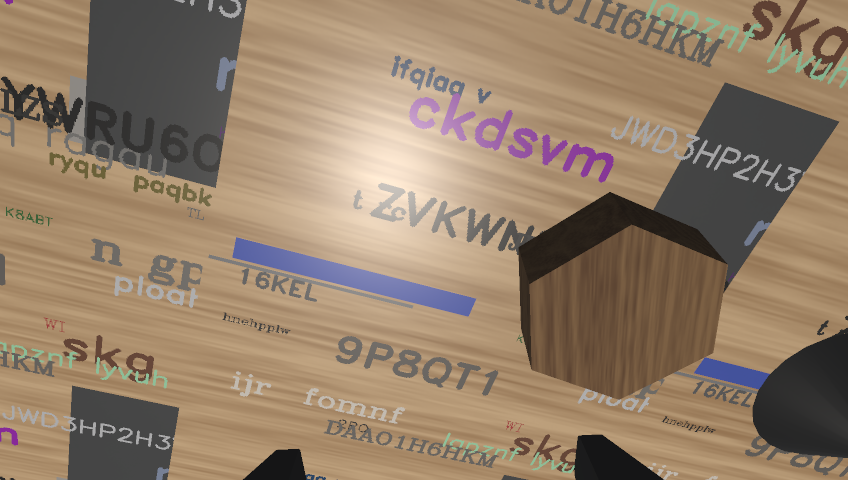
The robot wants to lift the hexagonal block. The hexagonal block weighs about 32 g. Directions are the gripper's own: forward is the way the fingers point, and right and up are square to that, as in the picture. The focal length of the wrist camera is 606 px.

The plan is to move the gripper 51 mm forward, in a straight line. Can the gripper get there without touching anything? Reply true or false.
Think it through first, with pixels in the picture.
Path of the gripper's tip: (439, 459) to (433, 331)
Height above the table: 57 mm to 6 mm
After 37 mm, a finger hits the hexagonal block at (555, 370).
Answer: false

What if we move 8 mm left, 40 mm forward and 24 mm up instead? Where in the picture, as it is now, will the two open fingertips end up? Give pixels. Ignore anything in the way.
(285, 296) and (522, 285)
